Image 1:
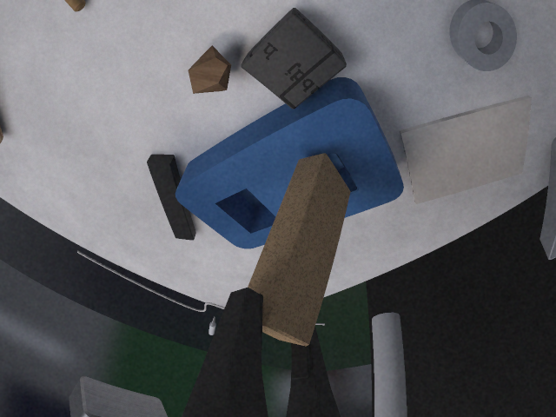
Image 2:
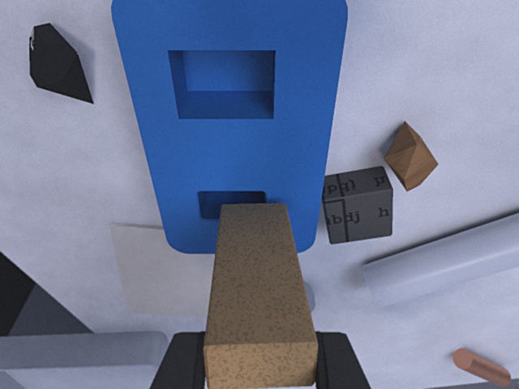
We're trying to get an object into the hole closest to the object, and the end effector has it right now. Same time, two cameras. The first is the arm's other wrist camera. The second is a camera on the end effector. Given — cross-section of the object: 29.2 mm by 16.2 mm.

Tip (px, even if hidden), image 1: (325, 175)
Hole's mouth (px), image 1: (332, 178)
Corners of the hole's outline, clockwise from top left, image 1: (304, 166), (334, 152), (358, 190), (330, 200)
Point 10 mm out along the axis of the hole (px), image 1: (333, 191)
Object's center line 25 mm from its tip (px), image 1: (313, 214)
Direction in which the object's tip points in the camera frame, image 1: [0.32, -0.80, 0.51]
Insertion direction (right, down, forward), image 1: [0.08, -0.76, 0.65]
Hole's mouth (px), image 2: (232, 206)
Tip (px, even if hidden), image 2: (253, 218)
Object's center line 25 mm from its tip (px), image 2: (255, 248)
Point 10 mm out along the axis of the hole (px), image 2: (230, 221)
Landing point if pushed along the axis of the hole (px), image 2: (253, 207)
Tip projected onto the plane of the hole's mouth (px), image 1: (325, 165)
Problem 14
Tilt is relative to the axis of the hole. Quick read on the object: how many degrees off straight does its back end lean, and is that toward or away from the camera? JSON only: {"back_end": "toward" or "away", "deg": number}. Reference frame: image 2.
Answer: {"back_end": "toward", "deg": 16}
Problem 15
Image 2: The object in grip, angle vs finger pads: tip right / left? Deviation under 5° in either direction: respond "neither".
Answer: neither
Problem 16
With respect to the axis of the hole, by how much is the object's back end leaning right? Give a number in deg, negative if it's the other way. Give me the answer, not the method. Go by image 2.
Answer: 1
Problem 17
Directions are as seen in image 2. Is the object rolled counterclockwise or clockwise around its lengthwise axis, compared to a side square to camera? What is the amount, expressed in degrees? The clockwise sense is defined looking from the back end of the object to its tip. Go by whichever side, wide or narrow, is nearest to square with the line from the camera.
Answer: 2° clockwise
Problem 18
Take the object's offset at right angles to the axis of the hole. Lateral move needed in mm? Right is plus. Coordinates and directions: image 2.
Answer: -10 mm
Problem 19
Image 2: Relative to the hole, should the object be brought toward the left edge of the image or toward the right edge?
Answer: It should be brought toward the left edge.
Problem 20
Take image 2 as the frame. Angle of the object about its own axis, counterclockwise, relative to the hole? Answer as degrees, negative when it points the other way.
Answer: 0
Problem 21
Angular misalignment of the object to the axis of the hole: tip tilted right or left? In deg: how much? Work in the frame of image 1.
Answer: 16° right
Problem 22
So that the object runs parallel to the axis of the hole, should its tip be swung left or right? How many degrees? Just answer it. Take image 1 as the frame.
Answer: 16° left
